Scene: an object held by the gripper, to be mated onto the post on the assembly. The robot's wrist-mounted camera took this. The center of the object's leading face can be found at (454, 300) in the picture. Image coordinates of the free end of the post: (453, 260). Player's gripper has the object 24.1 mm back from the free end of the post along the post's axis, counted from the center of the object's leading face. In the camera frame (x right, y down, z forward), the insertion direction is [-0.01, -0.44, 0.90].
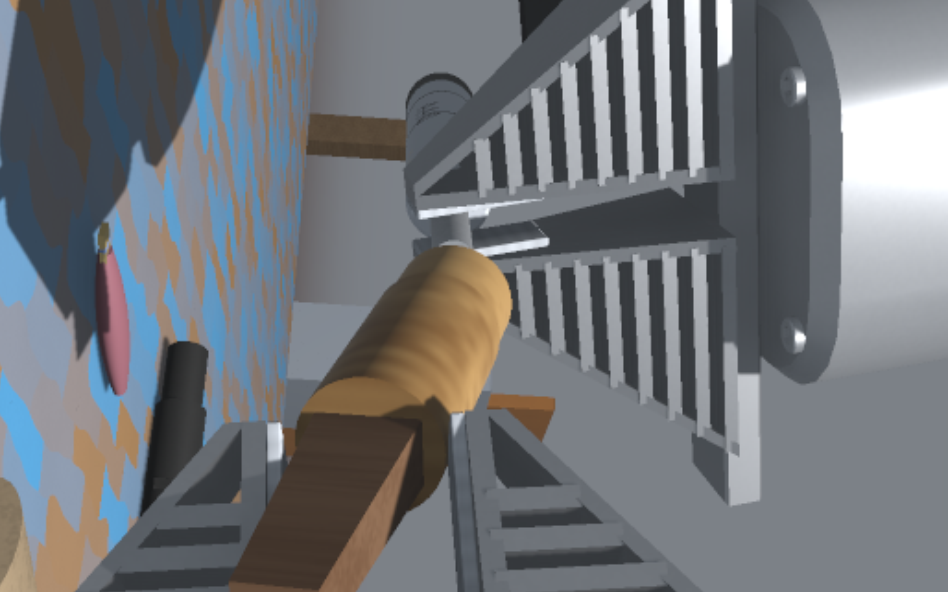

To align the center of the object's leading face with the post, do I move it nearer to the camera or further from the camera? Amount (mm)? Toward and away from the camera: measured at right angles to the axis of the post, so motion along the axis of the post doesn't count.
Further, 3.3 mm
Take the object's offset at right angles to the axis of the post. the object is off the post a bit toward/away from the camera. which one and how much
toward, 3.3 mm
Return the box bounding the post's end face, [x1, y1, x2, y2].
[432, 240, 474, 280]
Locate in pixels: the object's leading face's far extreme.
(459, 353)
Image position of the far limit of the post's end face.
(454, 280)
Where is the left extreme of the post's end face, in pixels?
(432, 262)
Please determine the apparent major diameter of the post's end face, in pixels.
42 px
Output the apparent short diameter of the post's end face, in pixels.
40 px
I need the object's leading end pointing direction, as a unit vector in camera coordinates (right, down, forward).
[0.22, -0.45, 0.87]
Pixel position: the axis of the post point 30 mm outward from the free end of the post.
(460, 345)
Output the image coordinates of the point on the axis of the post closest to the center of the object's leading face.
(458, 326)
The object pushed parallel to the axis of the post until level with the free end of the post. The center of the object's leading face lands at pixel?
(449, 236)
